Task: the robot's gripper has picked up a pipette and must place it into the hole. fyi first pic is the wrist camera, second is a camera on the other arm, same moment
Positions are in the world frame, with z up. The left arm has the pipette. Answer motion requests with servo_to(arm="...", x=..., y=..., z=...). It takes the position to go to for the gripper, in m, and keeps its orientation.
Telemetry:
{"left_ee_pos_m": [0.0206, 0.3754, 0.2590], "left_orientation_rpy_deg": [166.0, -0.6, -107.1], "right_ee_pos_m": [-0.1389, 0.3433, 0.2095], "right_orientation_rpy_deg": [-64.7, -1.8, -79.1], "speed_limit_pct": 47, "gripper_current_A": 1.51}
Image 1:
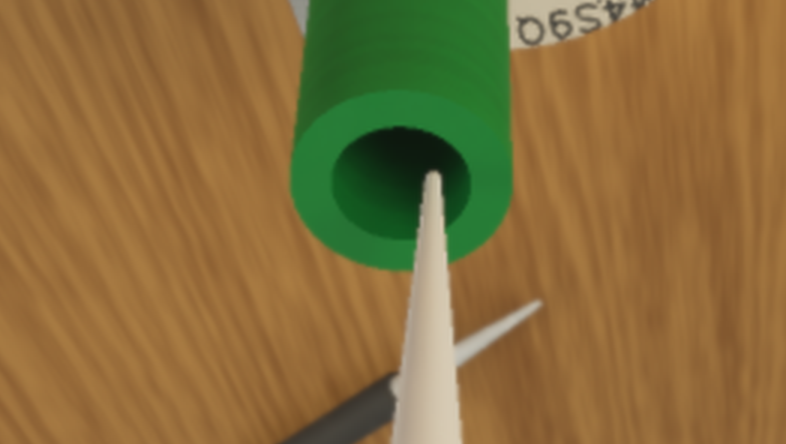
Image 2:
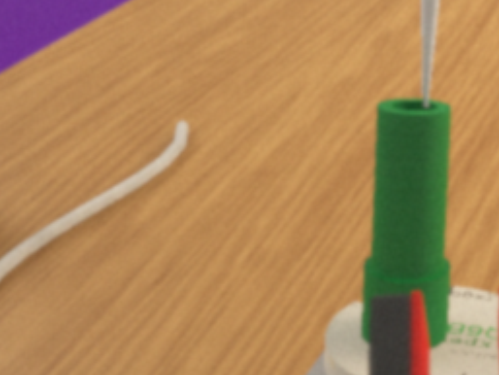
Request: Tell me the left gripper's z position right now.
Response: 0.2590
